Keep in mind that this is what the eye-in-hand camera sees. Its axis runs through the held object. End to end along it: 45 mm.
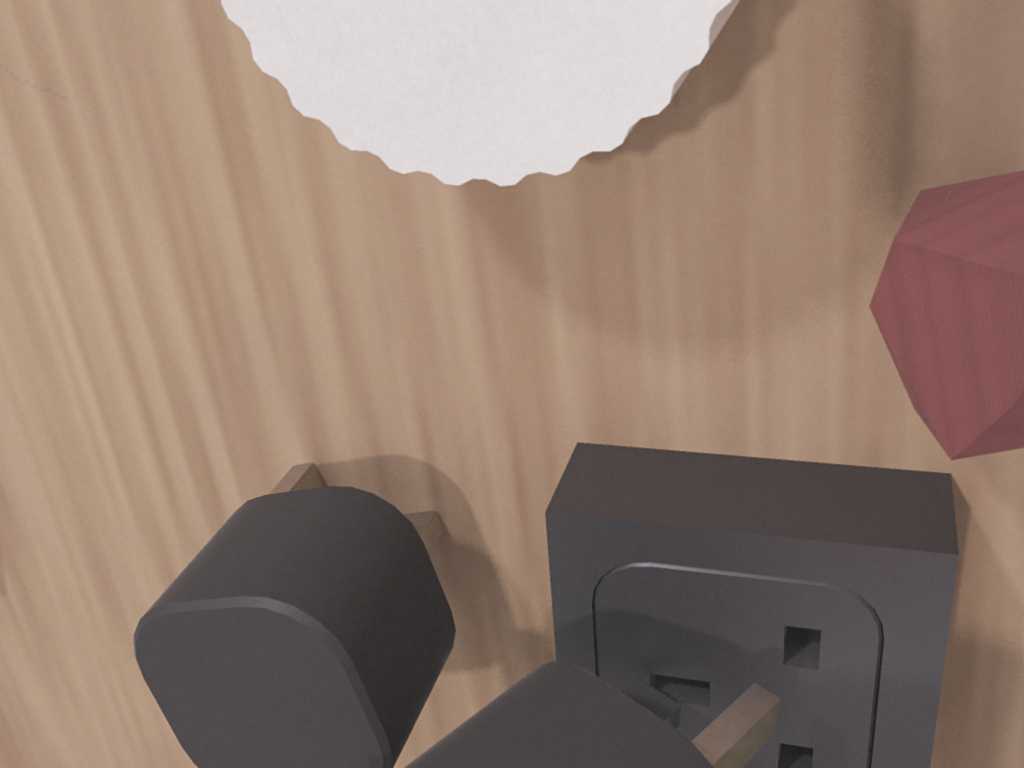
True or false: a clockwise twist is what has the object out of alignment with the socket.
True
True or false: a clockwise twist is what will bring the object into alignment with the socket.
False
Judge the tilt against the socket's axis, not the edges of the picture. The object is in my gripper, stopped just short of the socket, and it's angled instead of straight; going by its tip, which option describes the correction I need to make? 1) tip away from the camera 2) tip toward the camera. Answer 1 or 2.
1
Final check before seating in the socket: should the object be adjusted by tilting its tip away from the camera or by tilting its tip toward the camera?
It should be adjusted by tilting its tip 3° away from the camera.
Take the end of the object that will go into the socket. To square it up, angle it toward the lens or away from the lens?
Away from the lens
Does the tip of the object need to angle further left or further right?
Further left
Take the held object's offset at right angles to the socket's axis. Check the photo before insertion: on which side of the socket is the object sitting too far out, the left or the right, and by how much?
The left, 3 mm
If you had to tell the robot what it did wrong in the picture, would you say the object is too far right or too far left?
I'd say it's too far left.
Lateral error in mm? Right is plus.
-3 mm
